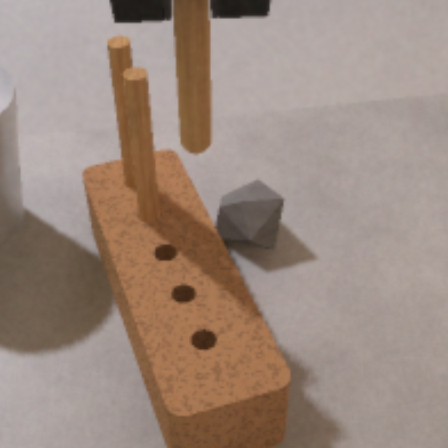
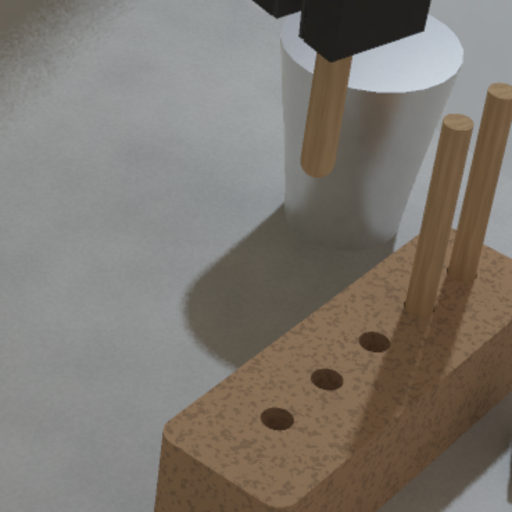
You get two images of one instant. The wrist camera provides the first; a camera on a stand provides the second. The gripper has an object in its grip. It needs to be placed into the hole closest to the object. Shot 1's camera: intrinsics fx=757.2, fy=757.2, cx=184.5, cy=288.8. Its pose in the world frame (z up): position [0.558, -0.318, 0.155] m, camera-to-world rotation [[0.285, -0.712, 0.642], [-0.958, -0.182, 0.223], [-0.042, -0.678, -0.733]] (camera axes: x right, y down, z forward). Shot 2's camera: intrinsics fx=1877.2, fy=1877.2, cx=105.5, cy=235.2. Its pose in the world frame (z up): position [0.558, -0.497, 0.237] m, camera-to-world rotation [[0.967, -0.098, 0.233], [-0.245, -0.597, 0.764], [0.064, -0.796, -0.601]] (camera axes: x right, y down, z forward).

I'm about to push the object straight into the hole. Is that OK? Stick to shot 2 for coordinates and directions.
Yes. It's lined up and straight, so slide it straight in.
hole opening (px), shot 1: [203, 339]
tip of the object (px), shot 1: [196, 150]
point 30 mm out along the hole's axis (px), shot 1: [199, 234]
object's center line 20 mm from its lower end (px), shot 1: [192, 35]
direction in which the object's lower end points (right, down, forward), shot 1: [0.04, 0.68, 0.73]
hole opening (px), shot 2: [277, 418]
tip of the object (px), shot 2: [315, 174]
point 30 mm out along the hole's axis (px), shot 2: [300, 273]
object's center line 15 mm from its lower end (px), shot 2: [329, 88]
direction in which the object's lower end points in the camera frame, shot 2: [-0.06, 0.80, 0.60]
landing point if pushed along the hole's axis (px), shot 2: [276, 419]
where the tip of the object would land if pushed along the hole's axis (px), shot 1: [203, 340]
